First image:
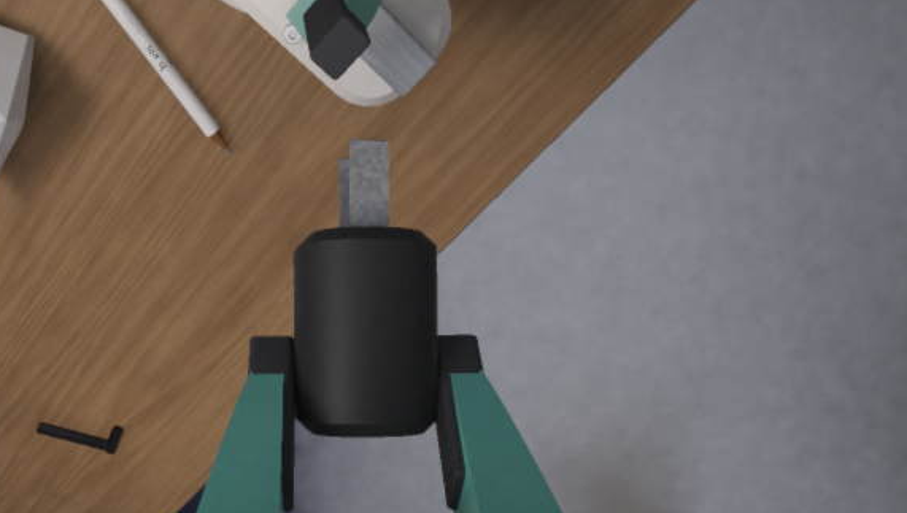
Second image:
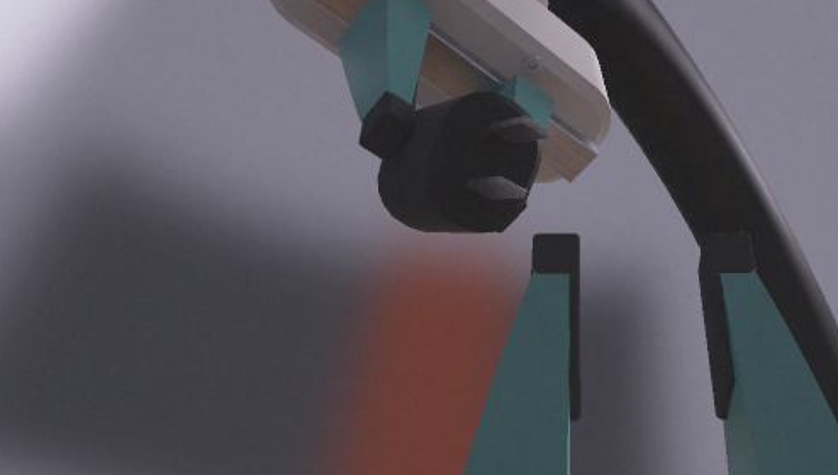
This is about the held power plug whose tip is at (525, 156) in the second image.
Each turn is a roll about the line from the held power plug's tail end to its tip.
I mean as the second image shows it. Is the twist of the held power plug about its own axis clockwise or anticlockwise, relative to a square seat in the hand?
Anticlockwise
